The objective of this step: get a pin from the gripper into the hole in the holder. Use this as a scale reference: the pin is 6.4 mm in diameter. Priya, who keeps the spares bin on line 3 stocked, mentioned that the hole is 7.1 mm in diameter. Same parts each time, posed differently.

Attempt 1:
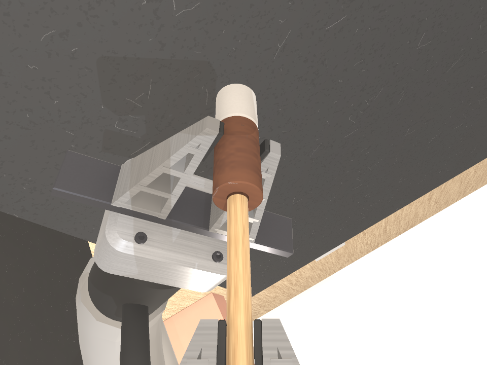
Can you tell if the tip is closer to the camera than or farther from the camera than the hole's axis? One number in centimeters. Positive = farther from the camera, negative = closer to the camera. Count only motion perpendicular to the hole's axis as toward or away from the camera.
-0.01

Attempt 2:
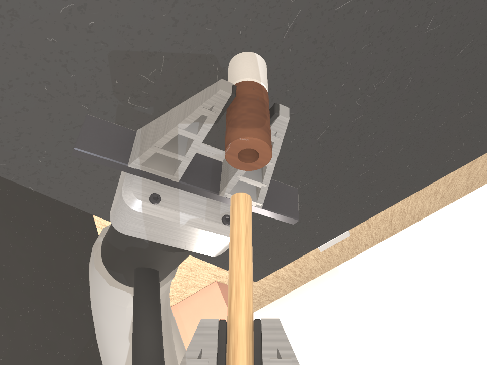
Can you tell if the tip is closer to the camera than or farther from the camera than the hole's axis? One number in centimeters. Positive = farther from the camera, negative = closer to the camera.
0.19

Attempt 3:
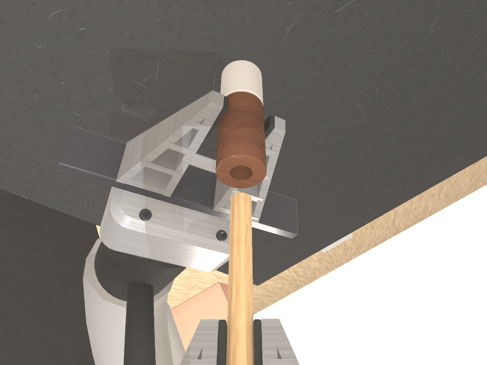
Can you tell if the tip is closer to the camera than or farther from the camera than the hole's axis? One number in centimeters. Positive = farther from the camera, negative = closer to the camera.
0.43

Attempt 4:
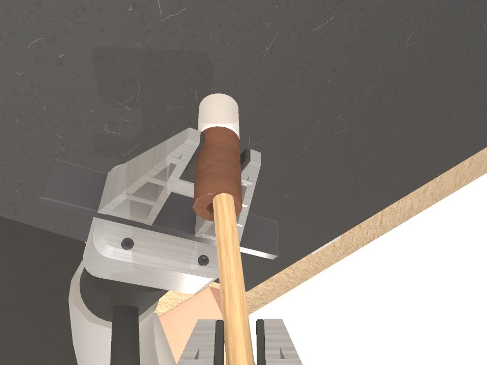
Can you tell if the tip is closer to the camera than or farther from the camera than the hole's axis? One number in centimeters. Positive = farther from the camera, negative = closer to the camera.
-0.65
